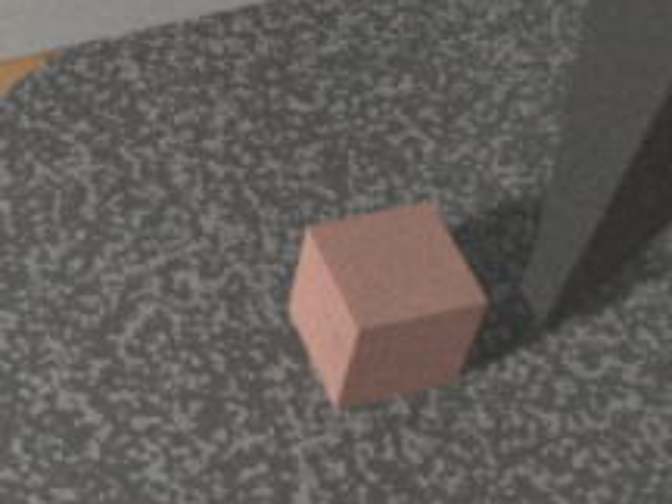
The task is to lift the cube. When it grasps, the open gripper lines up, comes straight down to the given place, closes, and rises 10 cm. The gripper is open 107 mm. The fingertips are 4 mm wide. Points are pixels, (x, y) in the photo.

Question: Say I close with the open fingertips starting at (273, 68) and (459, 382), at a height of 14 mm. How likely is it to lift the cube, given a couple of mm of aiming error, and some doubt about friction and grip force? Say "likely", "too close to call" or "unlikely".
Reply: too close to call
